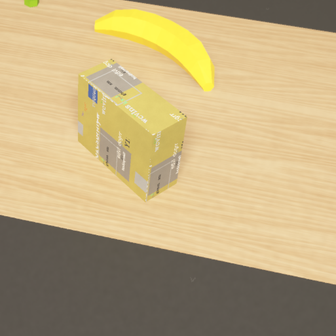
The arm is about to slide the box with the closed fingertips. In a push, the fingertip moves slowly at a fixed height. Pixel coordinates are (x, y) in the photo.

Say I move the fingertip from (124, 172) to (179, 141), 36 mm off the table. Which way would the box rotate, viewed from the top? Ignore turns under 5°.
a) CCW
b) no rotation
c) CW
a
